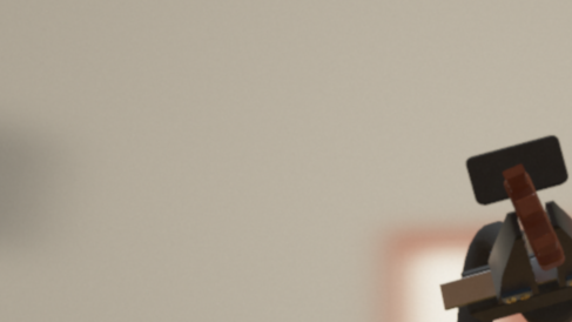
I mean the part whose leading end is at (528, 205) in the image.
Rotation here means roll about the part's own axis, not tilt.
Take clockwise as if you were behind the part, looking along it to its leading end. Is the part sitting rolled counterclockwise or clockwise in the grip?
clockwise
